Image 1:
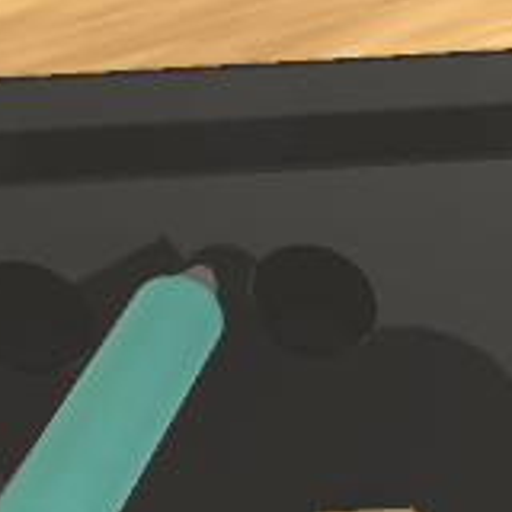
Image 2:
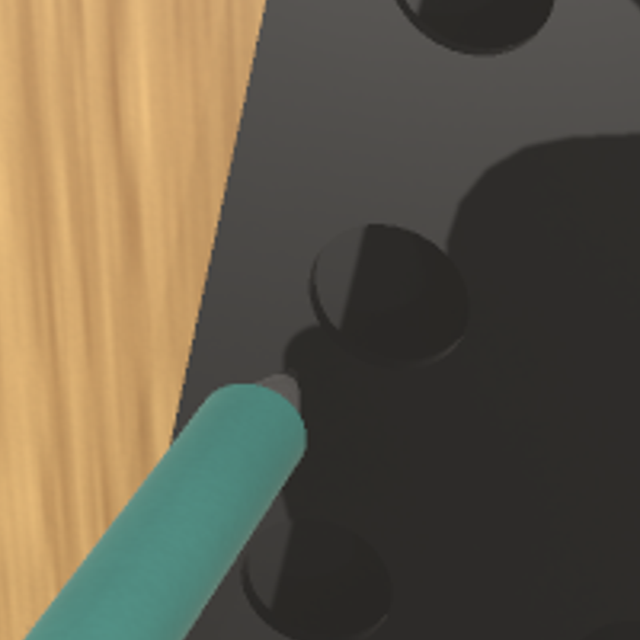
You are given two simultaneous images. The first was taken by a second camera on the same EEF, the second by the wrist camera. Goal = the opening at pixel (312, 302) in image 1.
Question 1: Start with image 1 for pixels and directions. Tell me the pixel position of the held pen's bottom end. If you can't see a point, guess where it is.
[209, 264]
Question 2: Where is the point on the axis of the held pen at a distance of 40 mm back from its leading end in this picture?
[91, 455]
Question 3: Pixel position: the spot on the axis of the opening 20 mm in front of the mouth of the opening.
[263, 389]
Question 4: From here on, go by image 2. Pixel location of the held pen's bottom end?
[292, 374]
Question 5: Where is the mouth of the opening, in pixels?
[389, 298]
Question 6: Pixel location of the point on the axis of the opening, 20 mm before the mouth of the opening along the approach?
[324, 395]
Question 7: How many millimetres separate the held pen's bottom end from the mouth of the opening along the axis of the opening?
2.0 mm
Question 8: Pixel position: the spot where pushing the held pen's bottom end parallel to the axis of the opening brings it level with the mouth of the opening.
[299, 364]
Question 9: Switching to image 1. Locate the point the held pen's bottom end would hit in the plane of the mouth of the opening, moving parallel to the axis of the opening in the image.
[215, 256]
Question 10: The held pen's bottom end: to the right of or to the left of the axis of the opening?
Left
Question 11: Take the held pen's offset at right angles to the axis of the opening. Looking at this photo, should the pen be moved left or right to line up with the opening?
It should be moved right.
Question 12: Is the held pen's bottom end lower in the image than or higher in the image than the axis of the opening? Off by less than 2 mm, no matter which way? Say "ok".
Higher
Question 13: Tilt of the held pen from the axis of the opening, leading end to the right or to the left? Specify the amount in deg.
Left, 1°
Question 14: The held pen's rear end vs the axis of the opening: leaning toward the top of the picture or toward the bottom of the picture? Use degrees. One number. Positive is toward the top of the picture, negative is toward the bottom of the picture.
0
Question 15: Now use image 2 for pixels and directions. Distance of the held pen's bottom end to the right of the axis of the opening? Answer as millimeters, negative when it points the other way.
-8.8
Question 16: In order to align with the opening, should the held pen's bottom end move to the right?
Yes
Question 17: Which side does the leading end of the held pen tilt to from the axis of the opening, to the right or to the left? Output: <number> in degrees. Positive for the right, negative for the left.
-1
